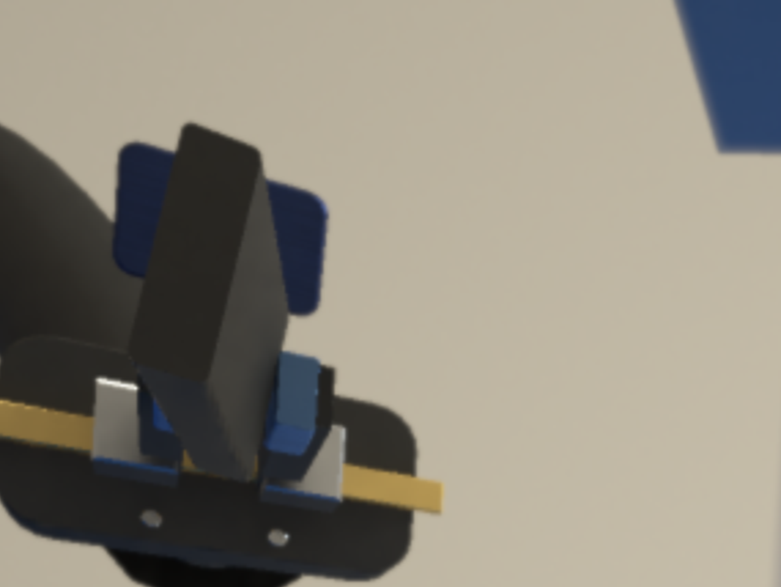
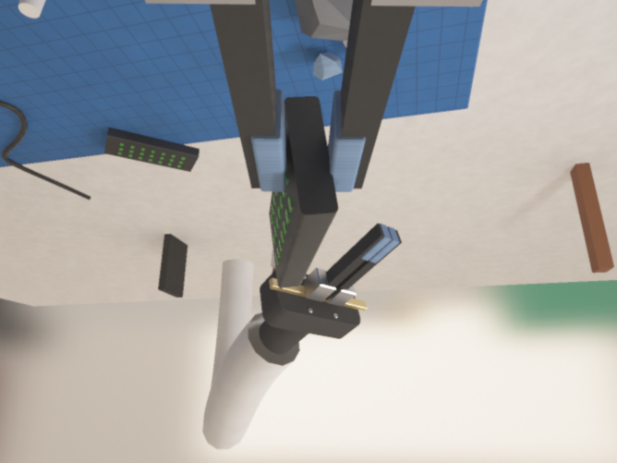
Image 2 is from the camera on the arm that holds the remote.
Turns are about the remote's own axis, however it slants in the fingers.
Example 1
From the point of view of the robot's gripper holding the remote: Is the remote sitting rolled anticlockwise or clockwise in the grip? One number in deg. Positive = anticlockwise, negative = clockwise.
8
